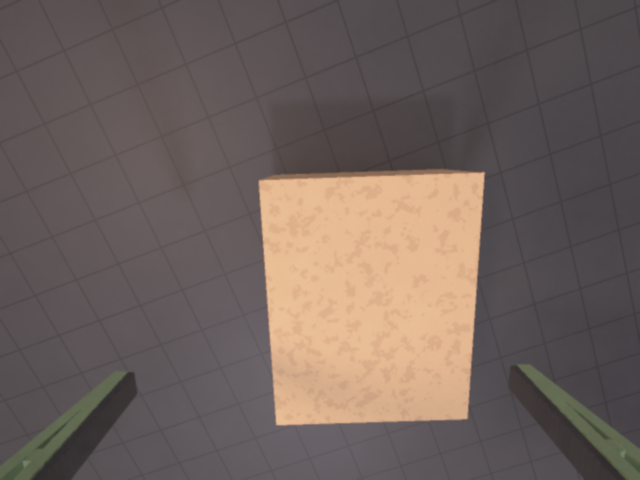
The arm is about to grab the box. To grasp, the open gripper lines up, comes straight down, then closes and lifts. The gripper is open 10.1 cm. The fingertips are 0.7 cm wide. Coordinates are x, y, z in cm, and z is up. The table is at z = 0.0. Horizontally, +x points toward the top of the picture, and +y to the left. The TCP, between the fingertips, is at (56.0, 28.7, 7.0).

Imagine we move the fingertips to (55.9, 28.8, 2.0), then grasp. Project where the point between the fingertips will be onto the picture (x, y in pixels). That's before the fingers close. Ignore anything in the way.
(320, 305)

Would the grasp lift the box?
No.

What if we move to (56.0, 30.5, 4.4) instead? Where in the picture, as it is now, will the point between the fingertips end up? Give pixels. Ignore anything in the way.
(270, 333)
